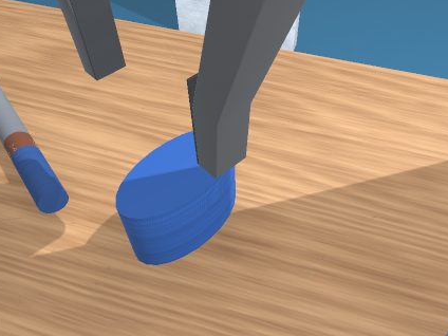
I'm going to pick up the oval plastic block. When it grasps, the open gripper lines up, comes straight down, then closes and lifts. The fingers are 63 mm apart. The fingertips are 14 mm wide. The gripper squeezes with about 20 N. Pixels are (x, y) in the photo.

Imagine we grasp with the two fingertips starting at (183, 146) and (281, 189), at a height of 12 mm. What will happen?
It slips out as the fingers close.
